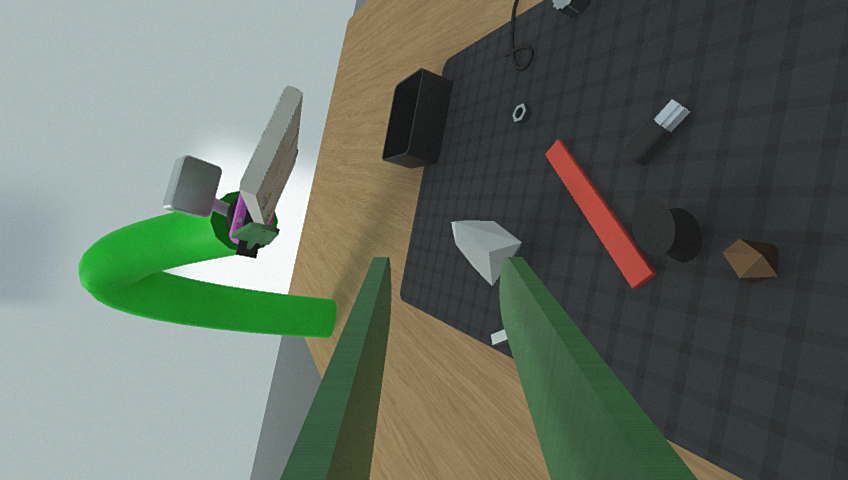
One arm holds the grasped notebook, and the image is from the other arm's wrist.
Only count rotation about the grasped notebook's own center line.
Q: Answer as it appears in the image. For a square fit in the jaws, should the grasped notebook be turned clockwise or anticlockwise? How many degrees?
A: Anticlockwise, 10°
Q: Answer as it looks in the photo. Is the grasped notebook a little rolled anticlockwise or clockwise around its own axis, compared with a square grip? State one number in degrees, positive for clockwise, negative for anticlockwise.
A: 10
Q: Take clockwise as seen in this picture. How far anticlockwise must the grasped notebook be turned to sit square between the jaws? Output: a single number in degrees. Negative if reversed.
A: 10
